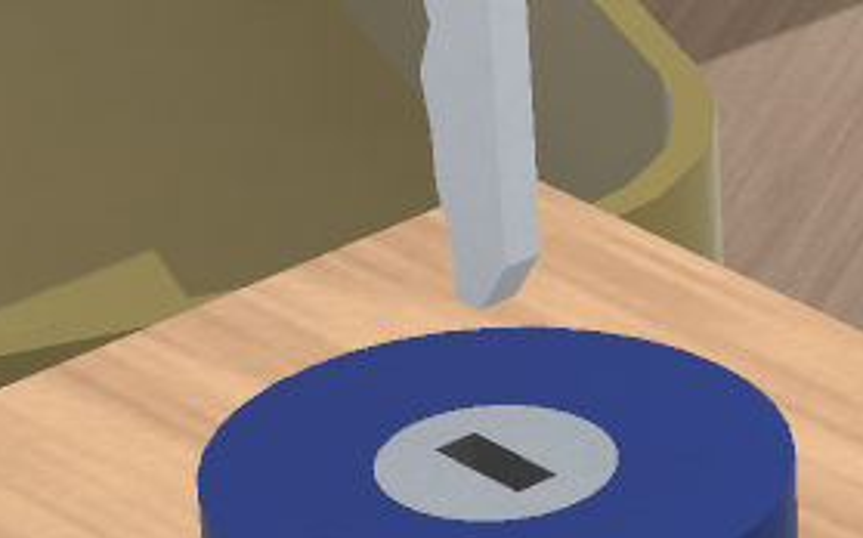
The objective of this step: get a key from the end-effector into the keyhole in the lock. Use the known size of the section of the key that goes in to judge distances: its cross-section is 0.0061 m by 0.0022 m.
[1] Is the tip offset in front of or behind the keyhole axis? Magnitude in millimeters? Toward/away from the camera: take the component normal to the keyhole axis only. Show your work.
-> Tip at (486, 296), keyhole at (495, 462)
Gap along the axis ≈ 9.2 mm
Pushed straight in, it lands at (496, 463)
Its miss has a component of 0.6 px toward the viewer
Scale that way ≈ 9.48 px/mm
Offset = 0.6 / 9.48 = 0.1 mm
=> In front, 0.1 mm
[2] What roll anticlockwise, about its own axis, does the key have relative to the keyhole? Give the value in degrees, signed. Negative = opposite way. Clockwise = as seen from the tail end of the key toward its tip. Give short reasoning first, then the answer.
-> Across its tip, its midline runs from (468, 304) to (503, 289)
Matched to the keyhole, that would run from (468, 304) to (503, 289)
So it's rolled about 0°
=> 0
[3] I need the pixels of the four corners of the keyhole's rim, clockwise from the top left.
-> (433, 450), (474, 432), (558, 475), (517, 493)
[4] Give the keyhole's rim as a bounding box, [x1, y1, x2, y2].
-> [433, 432, 558, 493]
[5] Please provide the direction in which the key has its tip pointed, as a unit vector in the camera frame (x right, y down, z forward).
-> [0.05, 0.85, 0.52]
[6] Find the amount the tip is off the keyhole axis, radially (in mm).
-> 0.1 mm
